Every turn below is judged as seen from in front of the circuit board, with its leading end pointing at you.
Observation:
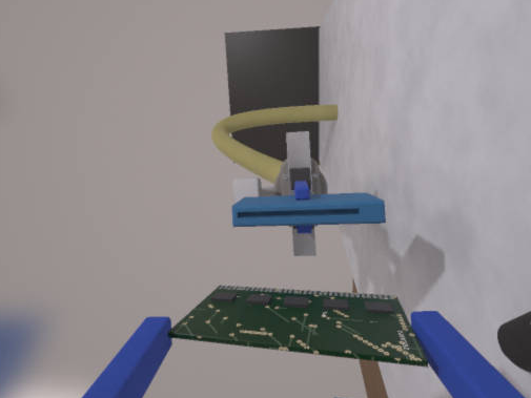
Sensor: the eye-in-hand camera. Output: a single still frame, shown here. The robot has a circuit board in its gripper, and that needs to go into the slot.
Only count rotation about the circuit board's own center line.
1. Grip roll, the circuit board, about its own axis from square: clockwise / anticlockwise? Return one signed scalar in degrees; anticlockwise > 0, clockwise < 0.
1
